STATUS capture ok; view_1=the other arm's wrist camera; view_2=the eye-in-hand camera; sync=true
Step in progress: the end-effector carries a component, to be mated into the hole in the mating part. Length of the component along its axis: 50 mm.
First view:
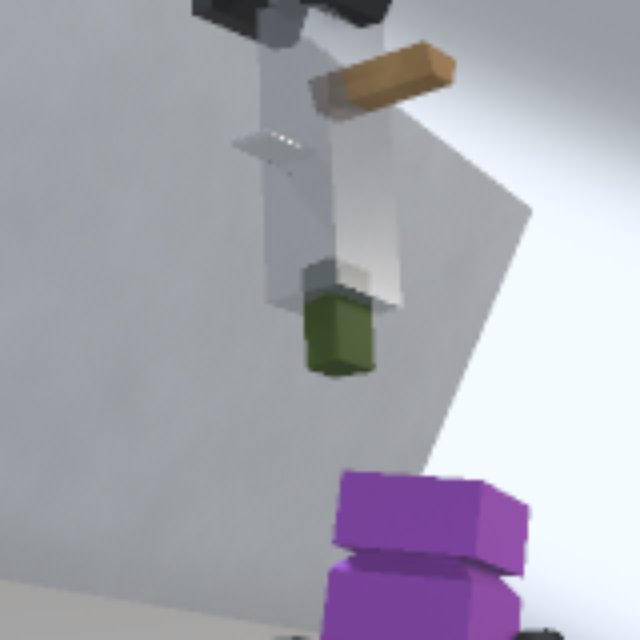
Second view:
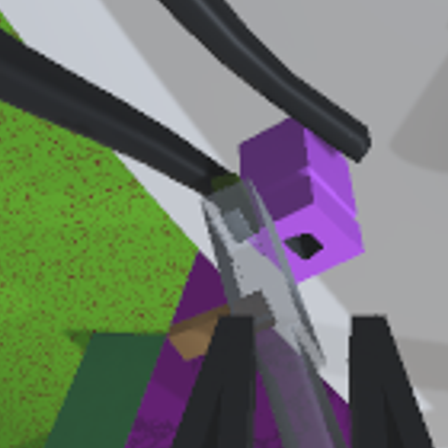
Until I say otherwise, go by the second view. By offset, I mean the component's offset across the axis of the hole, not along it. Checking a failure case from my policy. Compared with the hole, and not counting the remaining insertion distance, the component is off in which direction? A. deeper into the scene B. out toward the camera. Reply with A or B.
B
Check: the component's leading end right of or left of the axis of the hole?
Left
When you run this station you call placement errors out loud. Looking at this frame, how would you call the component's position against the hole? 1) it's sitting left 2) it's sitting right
1
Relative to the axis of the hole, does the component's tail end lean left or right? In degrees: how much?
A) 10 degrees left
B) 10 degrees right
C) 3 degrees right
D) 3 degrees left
B
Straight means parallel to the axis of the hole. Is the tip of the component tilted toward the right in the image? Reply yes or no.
no
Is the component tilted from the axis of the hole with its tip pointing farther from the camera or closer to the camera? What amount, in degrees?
Farther, 5 degrees
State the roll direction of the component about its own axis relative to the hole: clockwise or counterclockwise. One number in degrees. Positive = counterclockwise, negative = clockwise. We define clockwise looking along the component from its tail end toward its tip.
-14
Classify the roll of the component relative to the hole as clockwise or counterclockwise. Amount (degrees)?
Clockwise, 14 degrees
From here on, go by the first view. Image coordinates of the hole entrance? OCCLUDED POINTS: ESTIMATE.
(438, 488)
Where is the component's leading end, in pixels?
(338, 369)
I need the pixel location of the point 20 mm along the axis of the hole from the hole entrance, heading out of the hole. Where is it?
(462, 272)
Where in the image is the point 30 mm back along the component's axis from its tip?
(322, 34)
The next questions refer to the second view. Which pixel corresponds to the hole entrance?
(304, 245)
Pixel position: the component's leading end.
(229, 187)
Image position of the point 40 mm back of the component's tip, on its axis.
(304, 411)
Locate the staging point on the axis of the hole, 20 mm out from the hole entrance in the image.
(317, 347)
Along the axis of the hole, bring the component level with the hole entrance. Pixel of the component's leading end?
(228, 159)
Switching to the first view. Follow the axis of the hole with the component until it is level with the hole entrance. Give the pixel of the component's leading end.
(328, 442)
